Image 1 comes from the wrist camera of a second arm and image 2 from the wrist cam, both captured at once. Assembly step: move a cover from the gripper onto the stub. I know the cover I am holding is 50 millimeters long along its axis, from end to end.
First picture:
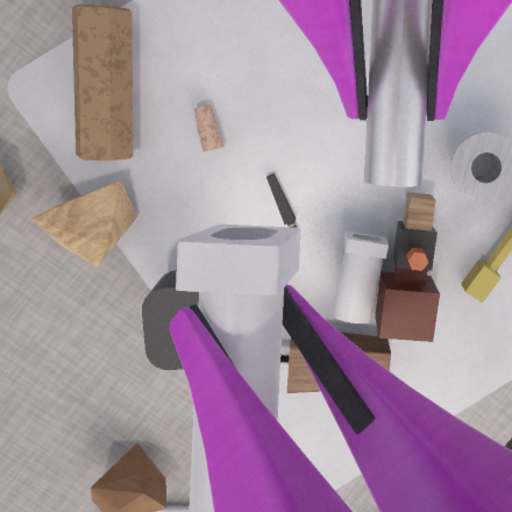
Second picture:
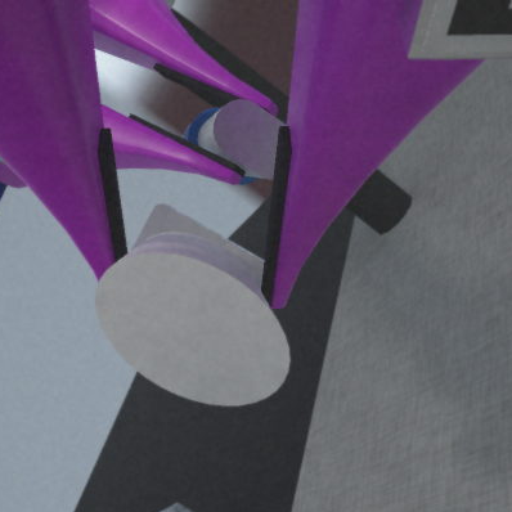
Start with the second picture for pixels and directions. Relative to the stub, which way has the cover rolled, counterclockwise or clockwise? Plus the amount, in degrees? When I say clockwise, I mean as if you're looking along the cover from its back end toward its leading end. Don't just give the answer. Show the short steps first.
Across its leading end, its midline runs from (137, 243) to (256, 310)
Matched to the stub, that would run from (139, 240) to (254, 313)
So it's rolled about 3° counterclockwise
Answer: counterclockwise, 3°

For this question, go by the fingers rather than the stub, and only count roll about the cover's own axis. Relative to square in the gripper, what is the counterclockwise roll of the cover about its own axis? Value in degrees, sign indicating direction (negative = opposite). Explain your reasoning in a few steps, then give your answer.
Across its leading end, its midline runs from (137, 243) to (256, 310)
Square in the fingers, that would run from (129, 277) to (266, 277)
So it's rolled about 30° clockwise
Answer: -30

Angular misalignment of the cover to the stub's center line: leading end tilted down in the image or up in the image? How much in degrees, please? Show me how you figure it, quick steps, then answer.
Leading end at (197, 277)
50 mm back along its center line: (193, 331)
If it were straight, that would be at (222, 349)
The difference has a component of 18.1 px up in the image
At about 8.79 px/mm, that's 18.1 / 8.79 = 2.1 mm
Its back end leans asin(2.1 / 50) = 2° that way, so its leading end points down in the image
Answer: down, 2°

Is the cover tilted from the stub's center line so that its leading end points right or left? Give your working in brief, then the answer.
Leading end at (197, 277)
50 mm back along its center line: (193, 331)
If it were straight, that would be at (222, 349)
The difference has a component of 29.3 px left
At about 9.05 px/mm, that's 29.3 / 9.05 = 3.2 mm
Its back end leans asin(3.2 / 50) = 4° that way, so its leading end points right
Answer: right

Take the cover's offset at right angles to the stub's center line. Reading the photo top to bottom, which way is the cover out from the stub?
Toward the bottom

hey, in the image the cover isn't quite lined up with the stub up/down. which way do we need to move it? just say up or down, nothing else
up

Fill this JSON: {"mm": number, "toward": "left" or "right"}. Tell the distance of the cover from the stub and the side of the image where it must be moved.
{"mm": 11.7, "toward": "right"}
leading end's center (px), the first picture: (245, 233)
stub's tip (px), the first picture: (392, 180)
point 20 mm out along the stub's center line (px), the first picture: (386, 288)
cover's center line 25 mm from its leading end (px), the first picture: (239, 367)
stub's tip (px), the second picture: (257, 140)
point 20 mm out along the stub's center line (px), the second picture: (274, 135)
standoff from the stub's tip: 11.4 mm
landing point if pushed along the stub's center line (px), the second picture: (194, 268)
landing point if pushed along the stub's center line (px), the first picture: (247, 171)
